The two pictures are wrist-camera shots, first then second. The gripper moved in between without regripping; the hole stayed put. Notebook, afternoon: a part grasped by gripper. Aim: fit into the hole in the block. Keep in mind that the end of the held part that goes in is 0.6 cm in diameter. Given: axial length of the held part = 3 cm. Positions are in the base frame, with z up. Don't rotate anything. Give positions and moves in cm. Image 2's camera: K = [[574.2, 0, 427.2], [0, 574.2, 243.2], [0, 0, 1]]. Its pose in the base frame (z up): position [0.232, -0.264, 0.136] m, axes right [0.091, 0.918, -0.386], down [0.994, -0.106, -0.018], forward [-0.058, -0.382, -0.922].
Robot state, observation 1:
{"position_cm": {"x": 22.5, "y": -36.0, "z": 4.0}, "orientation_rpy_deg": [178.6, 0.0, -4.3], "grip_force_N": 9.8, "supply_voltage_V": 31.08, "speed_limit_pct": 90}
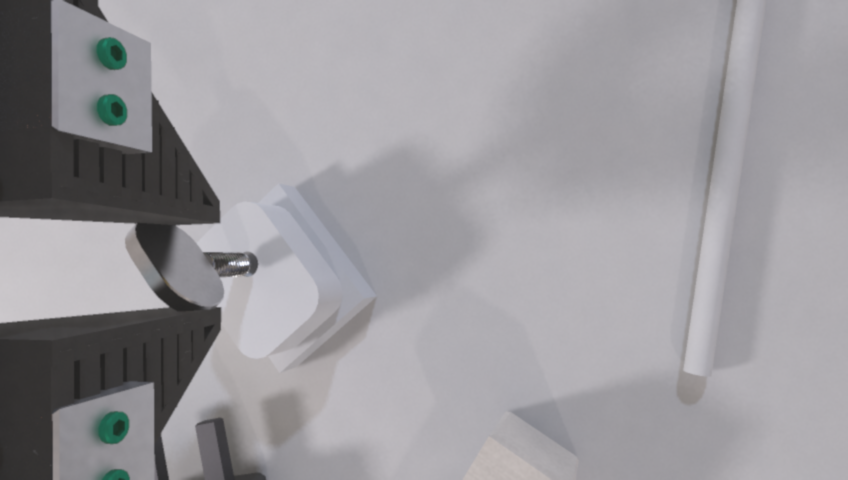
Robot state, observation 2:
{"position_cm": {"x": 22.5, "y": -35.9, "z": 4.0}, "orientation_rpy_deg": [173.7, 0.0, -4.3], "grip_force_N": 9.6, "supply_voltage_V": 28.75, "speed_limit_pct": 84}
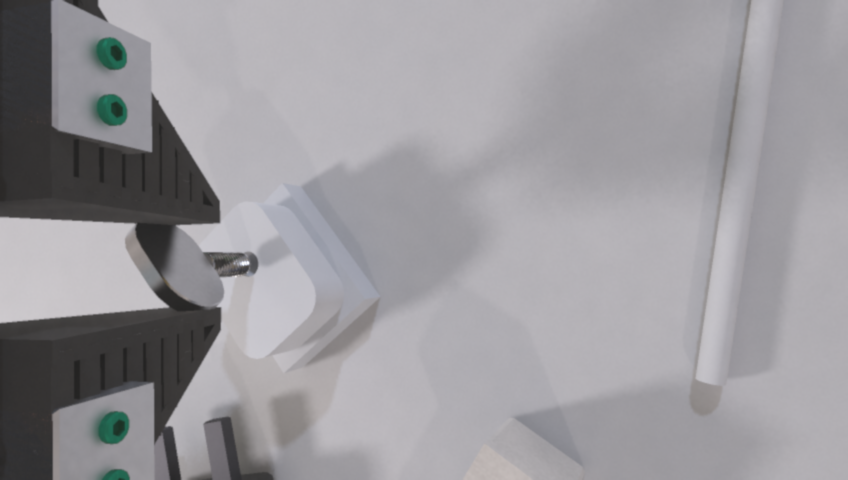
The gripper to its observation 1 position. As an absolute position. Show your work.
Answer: Now at {"x": 22.5, "y": -35.9, "z": 4.0}
Move by {"x": 0.0, "y": -0.1, "z": 0.0}
x: 22.5 + 0.0 = 22.5
y: -35.9 - 0.1 = -36.0
z: 4.0 + 0.0 = 4.0
So: {"x": 22.5, "y": -36.0, "z": 4.0}
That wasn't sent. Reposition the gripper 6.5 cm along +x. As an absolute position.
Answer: {"x": 29.0, "y": -35.9, "z": 4.0}
